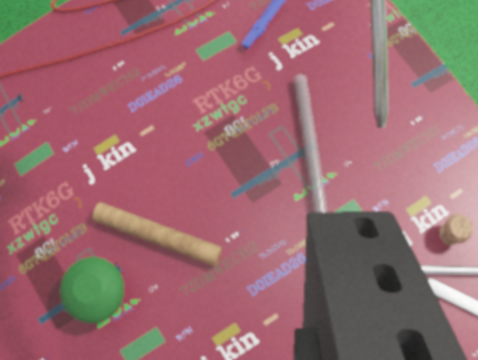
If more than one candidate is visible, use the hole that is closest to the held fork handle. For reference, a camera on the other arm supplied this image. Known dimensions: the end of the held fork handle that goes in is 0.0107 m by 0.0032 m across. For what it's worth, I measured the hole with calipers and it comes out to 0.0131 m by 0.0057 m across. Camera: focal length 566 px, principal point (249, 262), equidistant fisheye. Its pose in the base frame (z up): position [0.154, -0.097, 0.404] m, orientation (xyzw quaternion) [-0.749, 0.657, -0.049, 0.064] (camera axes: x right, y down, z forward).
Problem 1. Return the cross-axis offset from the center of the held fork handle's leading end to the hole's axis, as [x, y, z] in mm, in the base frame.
[-1.5, 2.3, 1.4]
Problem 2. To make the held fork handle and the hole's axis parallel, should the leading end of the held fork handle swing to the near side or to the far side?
far side
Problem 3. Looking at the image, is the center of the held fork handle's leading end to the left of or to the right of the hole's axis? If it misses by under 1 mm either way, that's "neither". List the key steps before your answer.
Leading end at (381, 126), hole at (366, 227)
Gap along the axis ≈ 28.5 mm
Pushed straight in, it lands at (373, 224)
Its miss has a component of 7.3 px right
Scale that way ≈ 3.56 px/mm
Offset = 7.3 / 3.56 = 2.1 mm
Answer: right
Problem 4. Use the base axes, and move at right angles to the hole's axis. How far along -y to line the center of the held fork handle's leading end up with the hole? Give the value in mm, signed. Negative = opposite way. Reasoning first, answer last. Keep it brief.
Move right ≈ -2.1 mm, along [0.00, -0.98, 0.18]
Move to the far side ≈ -2.3 mm, along [0.64, -0.13, -0.76]
y: -2.1 × -0.98 + -2.3 × -0.13 = 2.4 mm
Answer: -2.4
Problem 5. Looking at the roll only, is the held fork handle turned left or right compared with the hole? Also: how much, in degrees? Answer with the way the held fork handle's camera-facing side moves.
left, 18 deg
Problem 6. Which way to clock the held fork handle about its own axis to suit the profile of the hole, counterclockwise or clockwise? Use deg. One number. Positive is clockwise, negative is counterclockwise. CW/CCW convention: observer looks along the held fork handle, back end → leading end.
-18
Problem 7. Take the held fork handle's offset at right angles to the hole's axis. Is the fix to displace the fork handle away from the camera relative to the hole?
No
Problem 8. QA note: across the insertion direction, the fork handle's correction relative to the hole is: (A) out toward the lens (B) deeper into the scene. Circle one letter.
A
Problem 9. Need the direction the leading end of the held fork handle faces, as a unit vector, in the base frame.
[-0.83, -0.17, -0.53]
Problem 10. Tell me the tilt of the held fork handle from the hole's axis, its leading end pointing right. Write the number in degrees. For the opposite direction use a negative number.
4
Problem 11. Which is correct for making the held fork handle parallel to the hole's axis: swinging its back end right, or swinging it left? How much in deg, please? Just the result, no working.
right, 4 deg
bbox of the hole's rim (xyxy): [353, 217, 379, 238]
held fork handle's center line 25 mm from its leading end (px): (379, 30)
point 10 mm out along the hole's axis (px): (368, 194)
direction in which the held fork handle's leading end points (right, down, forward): [0.07, 0.92, 0.38]
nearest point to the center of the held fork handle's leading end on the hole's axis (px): (373, 128)
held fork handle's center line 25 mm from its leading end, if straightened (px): (386, 31)
